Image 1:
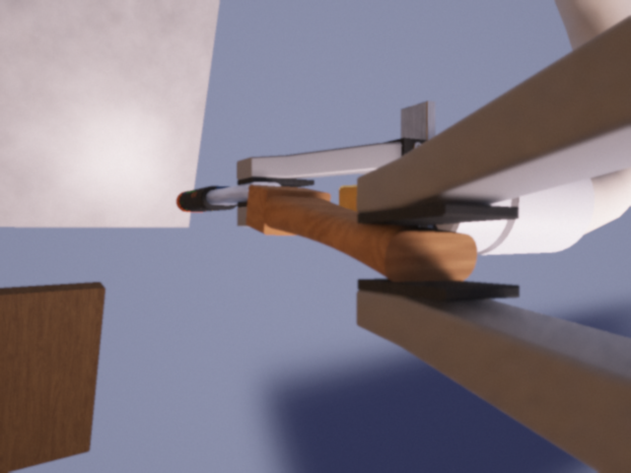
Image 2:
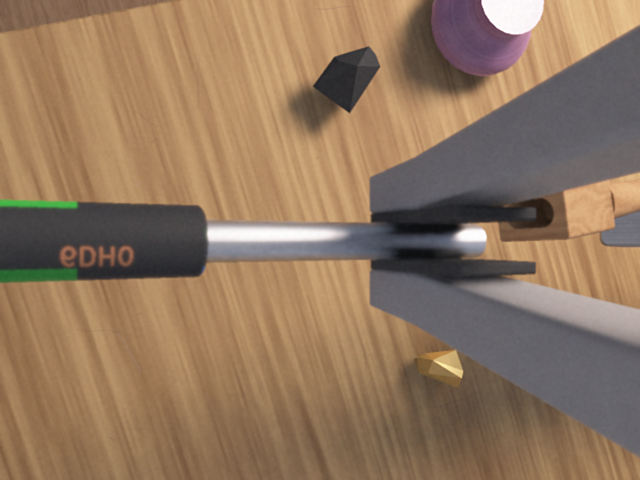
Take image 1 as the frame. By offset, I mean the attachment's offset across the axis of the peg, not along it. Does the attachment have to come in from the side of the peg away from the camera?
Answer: No
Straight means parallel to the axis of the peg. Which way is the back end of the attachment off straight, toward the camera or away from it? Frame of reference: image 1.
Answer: Toward the camera, by 2°.
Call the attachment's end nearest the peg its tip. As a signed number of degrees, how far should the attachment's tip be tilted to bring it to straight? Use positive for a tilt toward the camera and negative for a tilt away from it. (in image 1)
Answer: +2°
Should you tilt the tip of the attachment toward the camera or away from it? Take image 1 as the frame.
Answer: toward
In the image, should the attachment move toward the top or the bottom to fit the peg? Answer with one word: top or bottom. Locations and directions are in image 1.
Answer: top
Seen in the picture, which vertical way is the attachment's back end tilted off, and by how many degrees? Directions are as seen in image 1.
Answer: Down, 9°
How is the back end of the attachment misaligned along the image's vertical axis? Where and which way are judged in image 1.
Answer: Tilted down
